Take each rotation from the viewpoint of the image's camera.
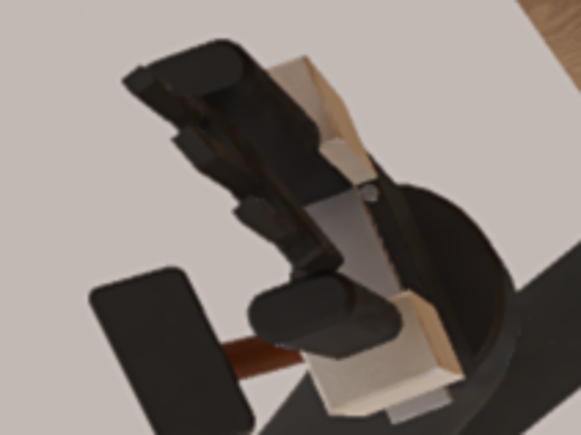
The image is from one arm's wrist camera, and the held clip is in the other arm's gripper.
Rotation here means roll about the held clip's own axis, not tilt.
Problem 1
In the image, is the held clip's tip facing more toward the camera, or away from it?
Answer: Toward

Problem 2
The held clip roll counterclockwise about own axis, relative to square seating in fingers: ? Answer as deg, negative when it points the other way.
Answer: 17
